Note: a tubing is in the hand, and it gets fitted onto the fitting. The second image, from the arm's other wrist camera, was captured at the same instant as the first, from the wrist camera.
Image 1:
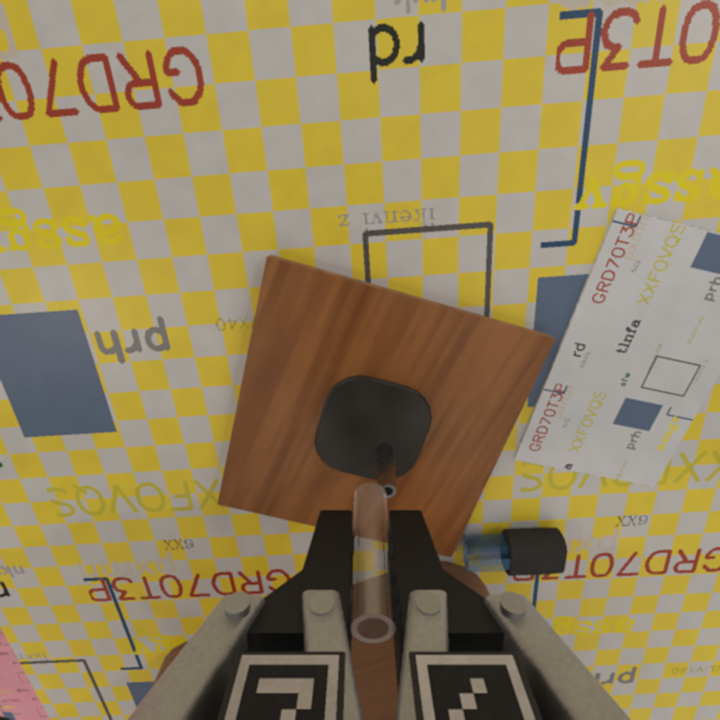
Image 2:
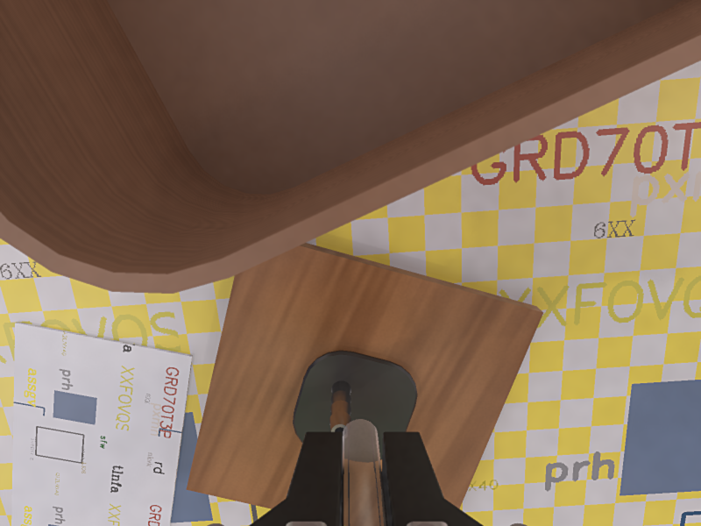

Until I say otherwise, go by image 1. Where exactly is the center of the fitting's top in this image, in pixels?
[388, 491]

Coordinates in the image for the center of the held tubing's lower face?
[370, 494]

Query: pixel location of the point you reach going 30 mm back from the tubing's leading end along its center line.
[372, 590]

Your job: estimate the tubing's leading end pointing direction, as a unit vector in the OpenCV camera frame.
[0.01, -0.39, 0.92]

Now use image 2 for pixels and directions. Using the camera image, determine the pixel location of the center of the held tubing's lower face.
[360, 433]

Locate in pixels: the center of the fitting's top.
[340, 432]

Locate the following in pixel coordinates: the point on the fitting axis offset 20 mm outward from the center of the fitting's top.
[338, 489]

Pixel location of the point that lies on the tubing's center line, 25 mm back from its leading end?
[363, 506]

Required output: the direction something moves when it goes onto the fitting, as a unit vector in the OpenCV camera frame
[0.00, -0.27, 0.96]

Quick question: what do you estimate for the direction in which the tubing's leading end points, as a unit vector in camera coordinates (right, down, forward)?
[-0.01, -0.23, 0.97]

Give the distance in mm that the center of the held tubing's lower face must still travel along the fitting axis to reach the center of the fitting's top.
1.0 mm

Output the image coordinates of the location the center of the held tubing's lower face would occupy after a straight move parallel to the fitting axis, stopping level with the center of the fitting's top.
[360, 431]

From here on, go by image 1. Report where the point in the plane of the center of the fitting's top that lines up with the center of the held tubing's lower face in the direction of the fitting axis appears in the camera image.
[370, 491]

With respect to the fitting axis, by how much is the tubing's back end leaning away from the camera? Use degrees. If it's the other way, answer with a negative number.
2.6

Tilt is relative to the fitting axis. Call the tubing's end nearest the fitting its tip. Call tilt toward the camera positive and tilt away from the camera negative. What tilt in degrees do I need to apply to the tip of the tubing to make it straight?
-2.6°

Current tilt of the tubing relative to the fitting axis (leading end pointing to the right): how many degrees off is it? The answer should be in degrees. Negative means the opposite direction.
0.4
